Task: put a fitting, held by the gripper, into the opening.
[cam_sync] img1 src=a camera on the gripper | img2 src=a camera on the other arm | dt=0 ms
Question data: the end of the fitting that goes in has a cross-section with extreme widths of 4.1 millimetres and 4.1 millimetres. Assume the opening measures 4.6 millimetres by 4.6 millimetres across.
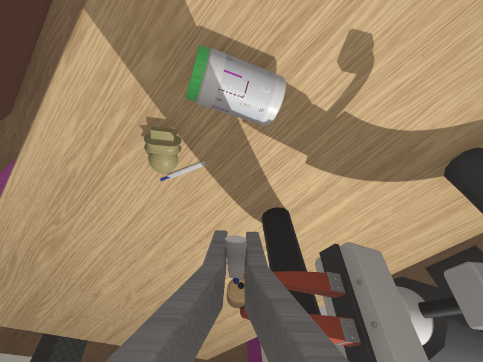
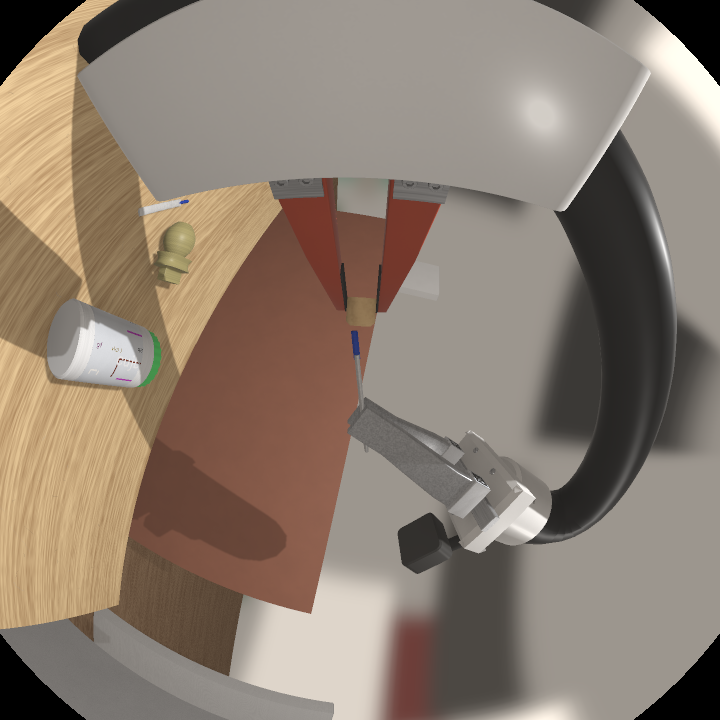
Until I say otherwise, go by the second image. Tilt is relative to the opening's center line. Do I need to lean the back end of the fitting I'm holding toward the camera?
Yes.

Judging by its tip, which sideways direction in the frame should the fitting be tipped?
Right

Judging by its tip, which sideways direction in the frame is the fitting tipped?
Left

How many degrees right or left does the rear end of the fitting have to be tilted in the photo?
9° left.

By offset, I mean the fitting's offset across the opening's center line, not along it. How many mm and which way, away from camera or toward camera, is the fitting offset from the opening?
3.5 mm away from the camera.

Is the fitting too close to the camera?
No.

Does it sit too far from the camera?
Yes.

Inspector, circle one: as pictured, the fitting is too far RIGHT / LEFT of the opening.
Left
